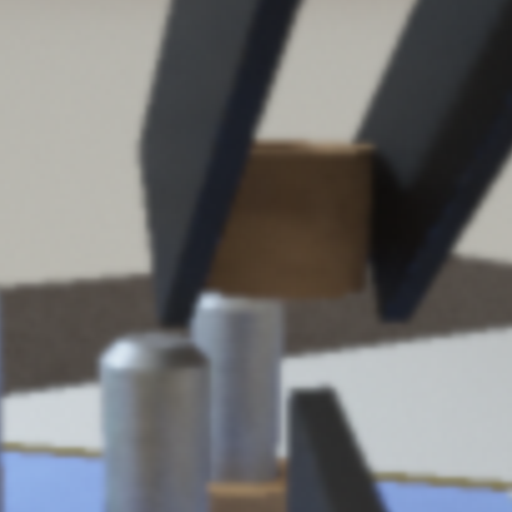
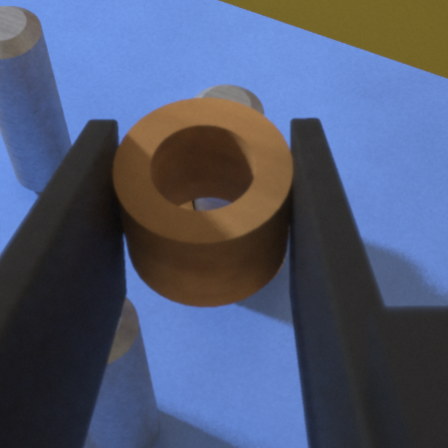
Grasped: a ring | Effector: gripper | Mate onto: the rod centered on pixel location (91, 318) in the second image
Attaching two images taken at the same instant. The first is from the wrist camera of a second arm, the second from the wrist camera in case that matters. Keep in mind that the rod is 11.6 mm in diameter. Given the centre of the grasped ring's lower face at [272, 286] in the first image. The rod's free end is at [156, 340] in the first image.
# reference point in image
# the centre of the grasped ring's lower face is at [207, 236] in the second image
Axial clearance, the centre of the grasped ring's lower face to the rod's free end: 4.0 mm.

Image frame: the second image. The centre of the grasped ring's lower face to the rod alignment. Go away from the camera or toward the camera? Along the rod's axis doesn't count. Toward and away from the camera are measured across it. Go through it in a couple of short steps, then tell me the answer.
The second image: bottom at [207, 236], rod at [91, 318]
The first image: bottom at [272, 286], rod at [156, 340]
Let g be the gap along the axis, d the offset away from the second image's camera, and s the offset to the right in the second image
s ≈ 16.4 mm
In the second image it looks 5.6 mm out along the axis: 0.48 g + 0.87 d - 0.12 s = 5.6
In the first image it looks 6.2 mm out along the axis: 0.98 g + 0.17 d + 0.07 s = 6.2
Solving: g = 4.0 mm, d = 6.5 mm
Final answer: Toward
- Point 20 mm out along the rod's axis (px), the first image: [157, 144]
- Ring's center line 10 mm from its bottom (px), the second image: [204, 192]
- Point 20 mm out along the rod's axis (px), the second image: [66, 235]
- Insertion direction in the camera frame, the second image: [-0.02, 0.55, 0.84]
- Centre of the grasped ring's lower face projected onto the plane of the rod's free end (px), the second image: [209, 253]
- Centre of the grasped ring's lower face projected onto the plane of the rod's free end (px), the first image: [271, 321]
